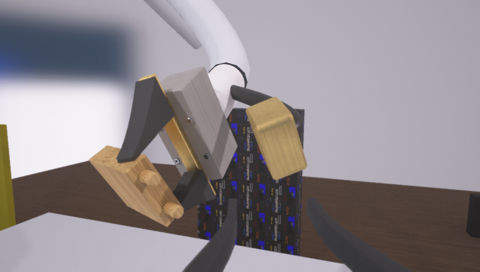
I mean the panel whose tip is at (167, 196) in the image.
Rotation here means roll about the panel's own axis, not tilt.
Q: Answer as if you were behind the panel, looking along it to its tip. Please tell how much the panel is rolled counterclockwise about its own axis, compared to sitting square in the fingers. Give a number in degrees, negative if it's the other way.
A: -4
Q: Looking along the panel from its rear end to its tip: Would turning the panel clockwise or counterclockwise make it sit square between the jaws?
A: Counterclockwise
